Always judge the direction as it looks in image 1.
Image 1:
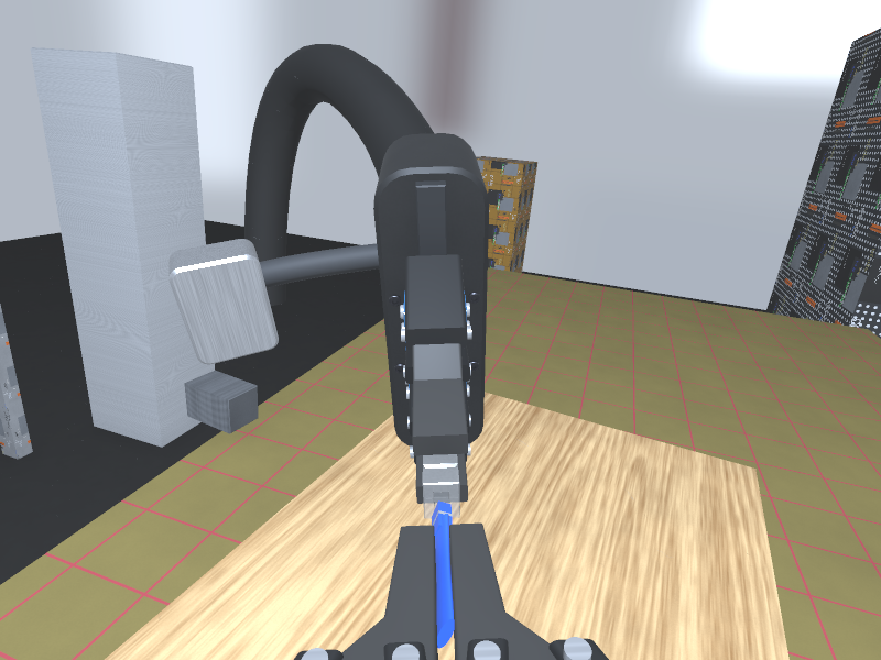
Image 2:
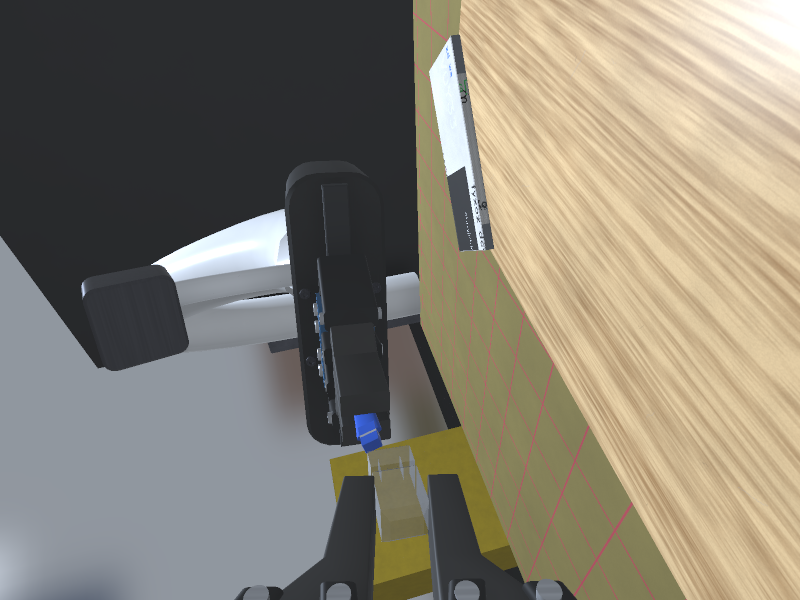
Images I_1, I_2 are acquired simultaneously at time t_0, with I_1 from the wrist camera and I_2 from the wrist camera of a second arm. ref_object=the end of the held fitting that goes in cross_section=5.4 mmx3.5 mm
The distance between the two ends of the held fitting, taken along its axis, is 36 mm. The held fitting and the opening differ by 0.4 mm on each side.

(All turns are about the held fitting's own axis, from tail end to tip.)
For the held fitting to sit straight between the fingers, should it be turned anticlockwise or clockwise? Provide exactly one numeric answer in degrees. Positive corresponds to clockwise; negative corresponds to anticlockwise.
-21
